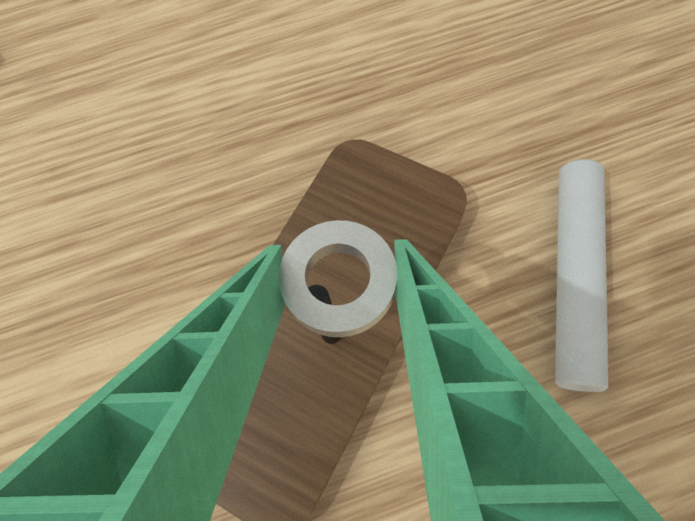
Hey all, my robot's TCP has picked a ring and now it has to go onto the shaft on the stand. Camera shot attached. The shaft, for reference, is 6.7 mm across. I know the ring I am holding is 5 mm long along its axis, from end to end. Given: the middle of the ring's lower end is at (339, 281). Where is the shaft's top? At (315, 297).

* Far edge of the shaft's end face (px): (311, 285)
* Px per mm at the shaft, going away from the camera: 3.8
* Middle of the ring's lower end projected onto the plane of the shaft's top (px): (342, 294)
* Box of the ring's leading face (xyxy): [283, 230, 396, 337]
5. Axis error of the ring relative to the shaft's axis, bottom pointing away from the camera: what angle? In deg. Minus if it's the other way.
-1.5
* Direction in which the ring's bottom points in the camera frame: [0.05, 0.36, 0.93]
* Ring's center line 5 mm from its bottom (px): (337, 274)
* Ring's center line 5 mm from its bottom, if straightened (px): (337, 274)
